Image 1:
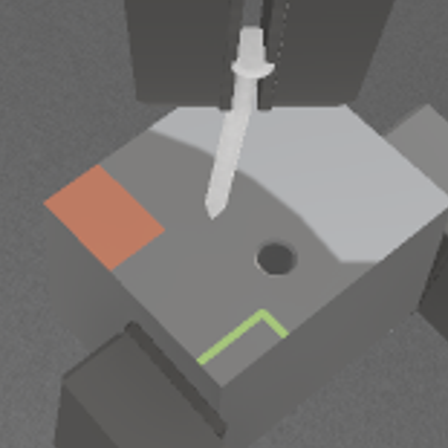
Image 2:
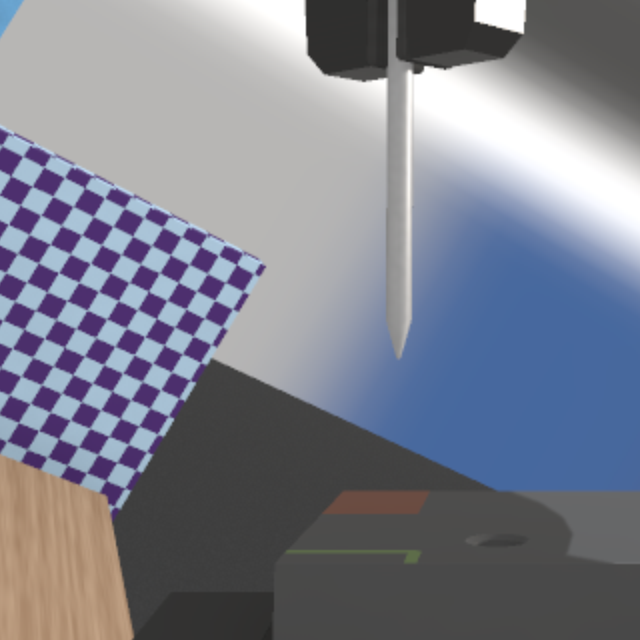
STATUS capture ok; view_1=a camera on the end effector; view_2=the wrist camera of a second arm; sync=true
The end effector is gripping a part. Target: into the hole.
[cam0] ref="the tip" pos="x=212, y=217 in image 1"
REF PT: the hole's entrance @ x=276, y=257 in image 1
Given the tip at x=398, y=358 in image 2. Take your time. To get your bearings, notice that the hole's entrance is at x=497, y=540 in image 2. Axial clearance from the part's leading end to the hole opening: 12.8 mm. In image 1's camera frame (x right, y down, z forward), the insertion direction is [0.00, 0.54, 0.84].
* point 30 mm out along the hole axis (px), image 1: x=306, y=90
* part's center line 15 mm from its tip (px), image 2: x=399, y=160
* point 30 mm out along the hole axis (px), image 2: x=498, y=129
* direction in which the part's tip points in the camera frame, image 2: [0.00, 1.00, -0.03]
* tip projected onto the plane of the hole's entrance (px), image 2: x=396, y=532
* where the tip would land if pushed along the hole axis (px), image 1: x=205, y=281

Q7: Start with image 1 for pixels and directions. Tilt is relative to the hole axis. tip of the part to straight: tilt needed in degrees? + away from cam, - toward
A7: -3°

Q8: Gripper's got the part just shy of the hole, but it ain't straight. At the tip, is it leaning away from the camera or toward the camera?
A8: Away

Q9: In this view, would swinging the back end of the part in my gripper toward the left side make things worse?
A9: No

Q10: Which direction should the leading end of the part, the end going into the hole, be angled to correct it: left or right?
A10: right

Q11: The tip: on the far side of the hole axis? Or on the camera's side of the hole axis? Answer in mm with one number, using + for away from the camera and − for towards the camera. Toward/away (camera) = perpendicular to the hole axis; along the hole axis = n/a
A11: -4.1

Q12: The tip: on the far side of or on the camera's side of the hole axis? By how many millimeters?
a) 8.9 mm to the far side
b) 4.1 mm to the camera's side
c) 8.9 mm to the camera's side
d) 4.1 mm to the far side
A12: b
